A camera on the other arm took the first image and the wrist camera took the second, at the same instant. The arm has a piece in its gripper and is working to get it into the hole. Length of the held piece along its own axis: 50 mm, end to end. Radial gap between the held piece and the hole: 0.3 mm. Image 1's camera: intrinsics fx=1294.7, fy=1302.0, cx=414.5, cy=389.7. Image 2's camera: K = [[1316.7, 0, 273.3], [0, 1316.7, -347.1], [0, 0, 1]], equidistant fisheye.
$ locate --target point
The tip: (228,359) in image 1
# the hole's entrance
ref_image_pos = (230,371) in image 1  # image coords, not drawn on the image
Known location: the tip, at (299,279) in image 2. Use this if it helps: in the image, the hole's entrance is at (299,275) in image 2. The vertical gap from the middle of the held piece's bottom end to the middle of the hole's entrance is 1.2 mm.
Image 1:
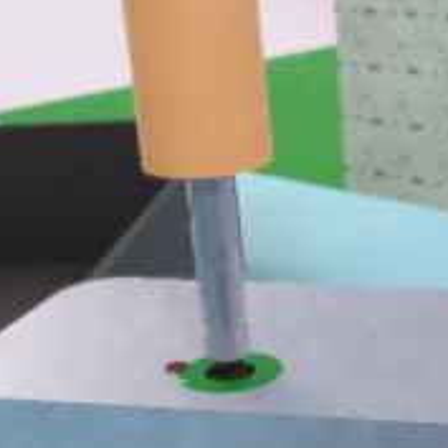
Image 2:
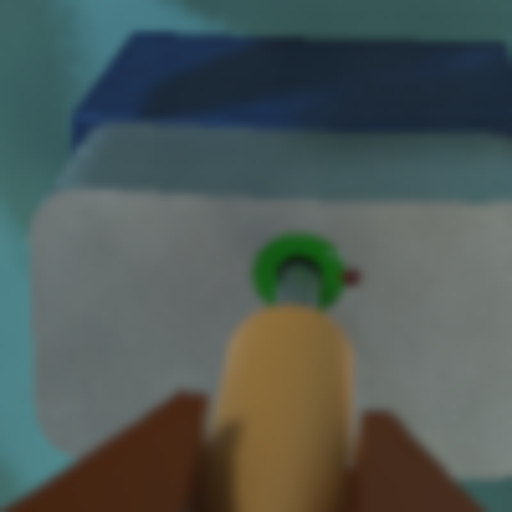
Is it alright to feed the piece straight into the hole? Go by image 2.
Yes. It's lined up and straight, so push it straight in.
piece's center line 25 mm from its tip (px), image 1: (198,78)
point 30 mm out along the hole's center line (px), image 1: (193,30)
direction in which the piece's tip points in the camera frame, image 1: [0.04, 0.92, 0.39]
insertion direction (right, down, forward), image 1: [0.04, 0.92, 0.39]
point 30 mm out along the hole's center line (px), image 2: (283,419)
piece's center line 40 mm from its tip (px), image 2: (275,492)
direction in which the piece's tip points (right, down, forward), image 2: [0.06, 0.06, 1.00]
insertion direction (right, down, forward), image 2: [0.06, 0.06, 1.00]
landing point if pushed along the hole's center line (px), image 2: (299,275)
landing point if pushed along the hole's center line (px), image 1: (230,371)

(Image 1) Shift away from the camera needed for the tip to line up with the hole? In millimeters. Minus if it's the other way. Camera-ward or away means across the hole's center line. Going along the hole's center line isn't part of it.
0.0
